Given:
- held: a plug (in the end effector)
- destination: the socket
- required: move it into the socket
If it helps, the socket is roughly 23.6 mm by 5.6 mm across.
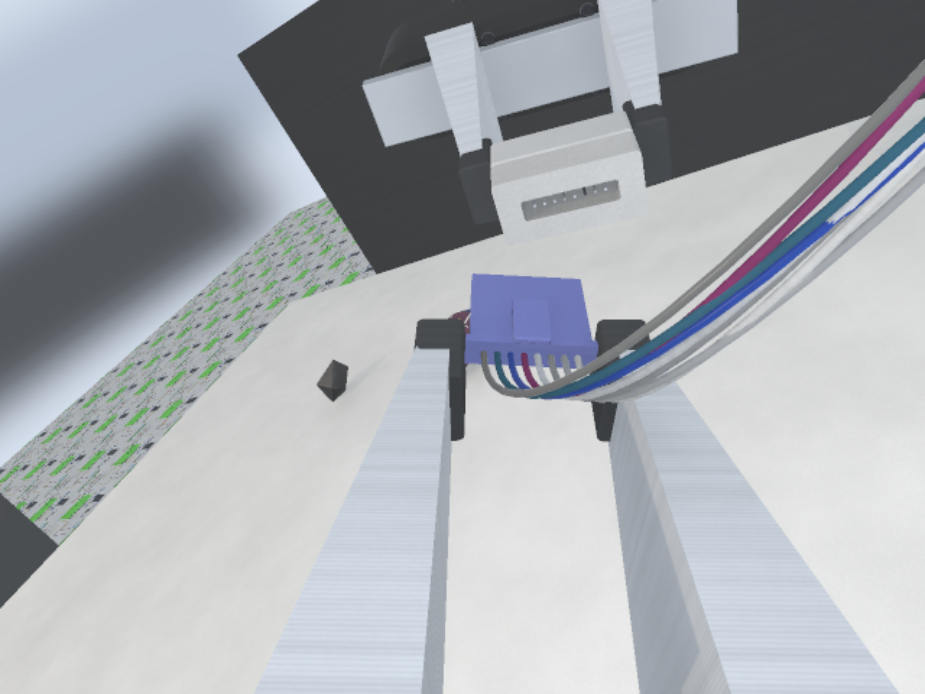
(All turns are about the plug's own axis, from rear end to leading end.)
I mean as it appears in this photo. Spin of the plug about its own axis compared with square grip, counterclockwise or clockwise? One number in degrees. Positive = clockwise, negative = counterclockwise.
3

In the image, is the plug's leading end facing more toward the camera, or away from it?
away

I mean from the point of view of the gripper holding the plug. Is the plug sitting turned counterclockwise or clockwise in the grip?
clockwise
